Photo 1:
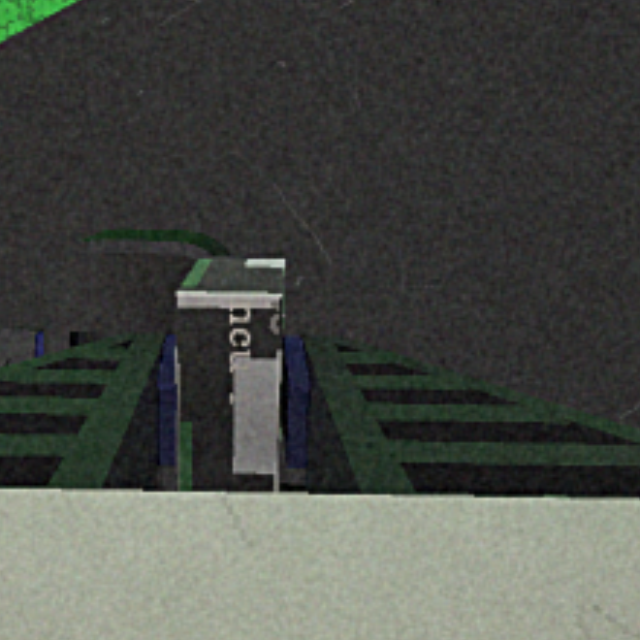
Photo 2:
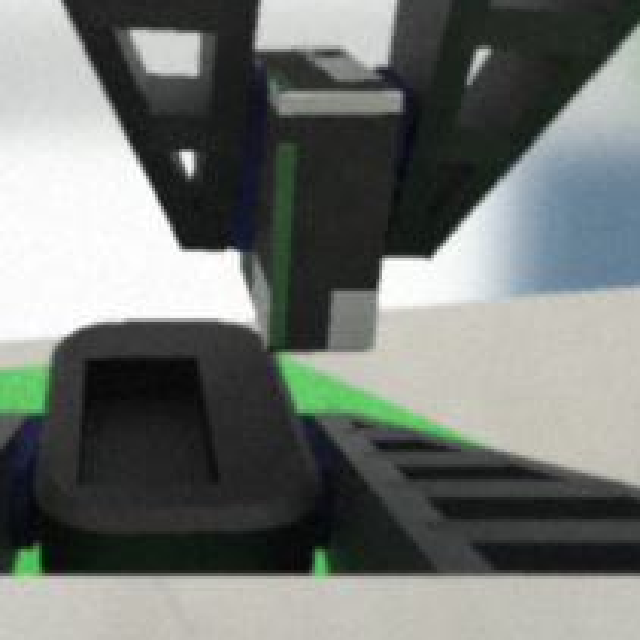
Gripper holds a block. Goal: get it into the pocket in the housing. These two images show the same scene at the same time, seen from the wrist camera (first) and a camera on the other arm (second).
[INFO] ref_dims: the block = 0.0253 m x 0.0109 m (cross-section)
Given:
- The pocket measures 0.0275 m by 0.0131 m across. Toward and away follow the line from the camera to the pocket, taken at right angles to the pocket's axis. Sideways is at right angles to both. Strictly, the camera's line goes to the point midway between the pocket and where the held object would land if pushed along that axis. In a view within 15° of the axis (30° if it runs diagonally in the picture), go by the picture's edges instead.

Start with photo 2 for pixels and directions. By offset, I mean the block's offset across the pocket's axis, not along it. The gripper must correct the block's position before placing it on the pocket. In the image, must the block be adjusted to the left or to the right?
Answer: To the left
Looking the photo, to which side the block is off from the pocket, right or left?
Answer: Right
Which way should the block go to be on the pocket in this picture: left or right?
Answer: left
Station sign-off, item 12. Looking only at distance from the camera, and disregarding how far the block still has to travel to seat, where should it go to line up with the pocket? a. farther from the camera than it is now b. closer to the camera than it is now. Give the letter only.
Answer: b
